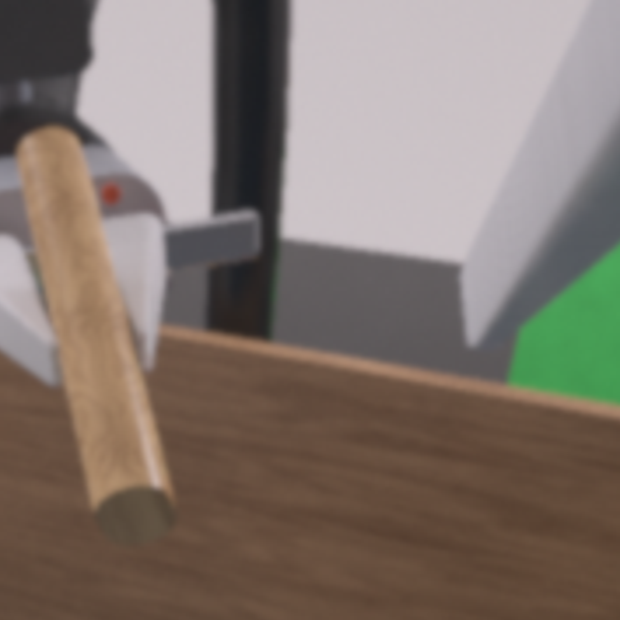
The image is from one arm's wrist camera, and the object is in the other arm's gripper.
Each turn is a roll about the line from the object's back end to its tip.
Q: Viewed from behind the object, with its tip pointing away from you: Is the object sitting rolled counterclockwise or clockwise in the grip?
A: clockwise
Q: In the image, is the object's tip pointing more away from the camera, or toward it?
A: toward
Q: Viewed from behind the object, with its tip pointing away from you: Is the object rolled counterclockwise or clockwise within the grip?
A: clockwise
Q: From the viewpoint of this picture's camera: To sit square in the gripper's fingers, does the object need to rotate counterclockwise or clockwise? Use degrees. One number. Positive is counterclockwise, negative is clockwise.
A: -14
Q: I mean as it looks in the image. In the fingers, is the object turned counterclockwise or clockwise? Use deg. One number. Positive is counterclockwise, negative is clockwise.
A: 14
